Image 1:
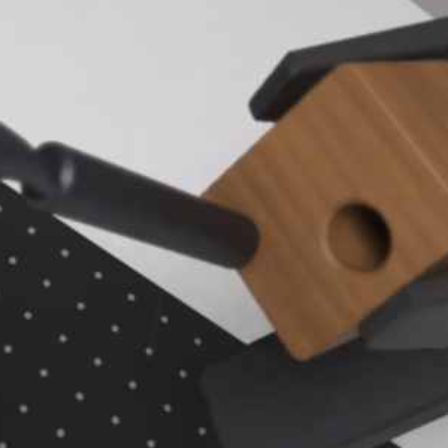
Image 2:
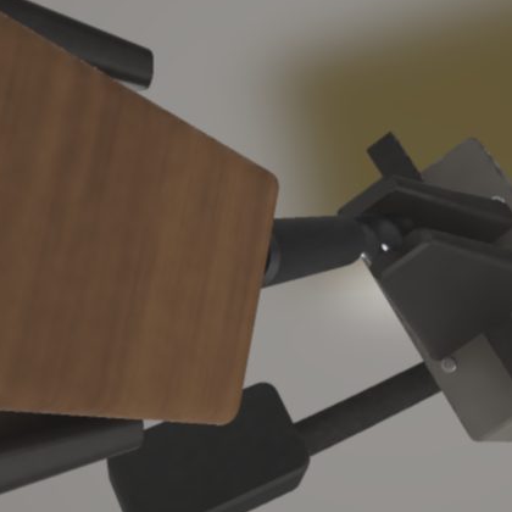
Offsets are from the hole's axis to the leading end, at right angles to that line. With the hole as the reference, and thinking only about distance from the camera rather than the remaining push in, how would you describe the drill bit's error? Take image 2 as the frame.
Closer to the camera than the target
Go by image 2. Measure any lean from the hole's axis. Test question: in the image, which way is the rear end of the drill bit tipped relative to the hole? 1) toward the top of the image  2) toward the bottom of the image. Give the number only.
1
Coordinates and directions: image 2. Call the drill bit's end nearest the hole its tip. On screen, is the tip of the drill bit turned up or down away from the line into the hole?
down
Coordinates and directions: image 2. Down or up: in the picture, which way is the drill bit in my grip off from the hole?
up
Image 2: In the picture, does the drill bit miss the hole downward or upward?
It misses upward in the picture.
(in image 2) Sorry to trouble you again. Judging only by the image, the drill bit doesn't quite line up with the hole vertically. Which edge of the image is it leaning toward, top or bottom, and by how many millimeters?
Top, 14 mm
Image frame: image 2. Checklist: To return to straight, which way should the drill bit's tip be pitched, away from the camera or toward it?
The tip should be pitched 14° away from the camera.
